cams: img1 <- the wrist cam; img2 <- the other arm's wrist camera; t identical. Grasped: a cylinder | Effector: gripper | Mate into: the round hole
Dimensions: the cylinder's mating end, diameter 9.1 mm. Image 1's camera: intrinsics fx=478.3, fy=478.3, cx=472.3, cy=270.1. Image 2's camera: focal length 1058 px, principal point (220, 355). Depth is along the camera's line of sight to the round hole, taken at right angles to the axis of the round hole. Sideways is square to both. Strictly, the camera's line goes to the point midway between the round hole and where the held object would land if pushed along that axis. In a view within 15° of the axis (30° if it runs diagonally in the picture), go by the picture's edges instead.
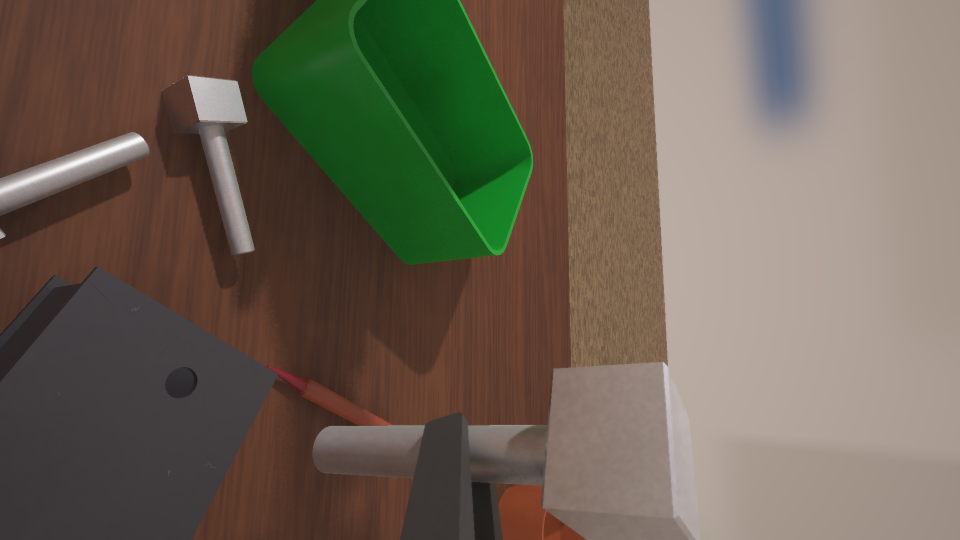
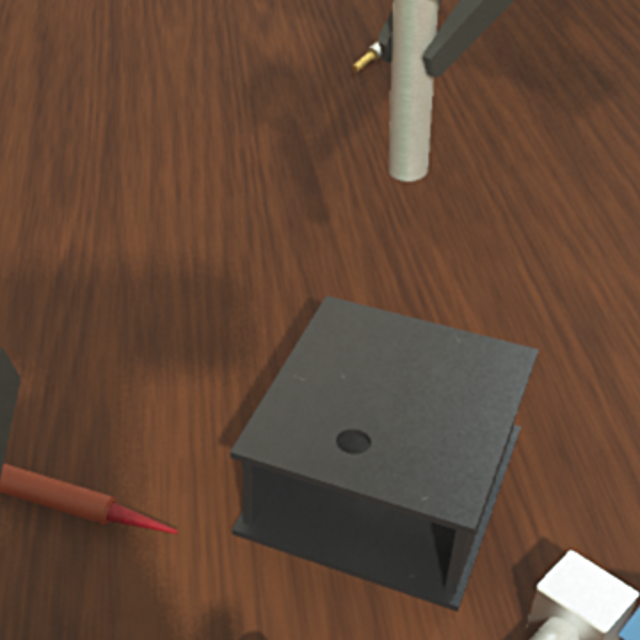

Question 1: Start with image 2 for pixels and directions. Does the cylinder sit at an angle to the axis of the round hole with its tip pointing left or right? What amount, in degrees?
right, 3 degrees

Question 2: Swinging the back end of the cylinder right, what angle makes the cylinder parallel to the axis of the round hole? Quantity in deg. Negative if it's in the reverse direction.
+3

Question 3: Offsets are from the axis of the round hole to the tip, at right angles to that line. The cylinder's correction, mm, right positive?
-7 mm

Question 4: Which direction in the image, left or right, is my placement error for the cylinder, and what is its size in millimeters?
Right, 7 mm

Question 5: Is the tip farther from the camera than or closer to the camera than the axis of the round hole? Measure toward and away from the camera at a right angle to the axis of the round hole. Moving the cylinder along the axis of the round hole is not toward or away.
farther

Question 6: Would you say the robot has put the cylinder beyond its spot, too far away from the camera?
Yes

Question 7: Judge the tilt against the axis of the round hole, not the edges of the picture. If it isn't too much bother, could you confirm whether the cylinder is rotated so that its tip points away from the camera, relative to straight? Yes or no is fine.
Yes

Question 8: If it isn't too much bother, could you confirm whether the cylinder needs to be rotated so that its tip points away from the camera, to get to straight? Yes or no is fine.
No
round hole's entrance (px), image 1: (181, 382)
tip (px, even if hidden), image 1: (327, 449)
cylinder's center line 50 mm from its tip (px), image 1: (561, 455)
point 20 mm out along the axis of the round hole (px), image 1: (216, 386)
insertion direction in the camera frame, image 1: [-0.84, 0.08, 0.54]
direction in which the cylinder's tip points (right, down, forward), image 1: [-0.87, 0.15, 0.46]
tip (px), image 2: (407, 171)
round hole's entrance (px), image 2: (353, 441)
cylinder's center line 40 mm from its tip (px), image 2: (415, 13)
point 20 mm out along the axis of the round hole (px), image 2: (358, 388)
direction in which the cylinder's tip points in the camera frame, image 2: [0.09, 0.69, 0.72]
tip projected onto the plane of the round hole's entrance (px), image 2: (381, 416)
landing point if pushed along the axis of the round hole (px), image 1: (145, 415)

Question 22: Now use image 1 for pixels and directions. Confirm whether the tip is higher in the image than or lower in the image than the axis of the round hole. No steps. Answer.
lower

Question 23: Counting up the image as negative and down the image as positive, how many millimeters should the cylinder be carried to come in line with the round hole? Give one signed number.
-11 mm

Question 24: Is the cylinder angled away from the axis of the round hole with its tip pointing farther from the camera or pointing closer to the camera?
closer
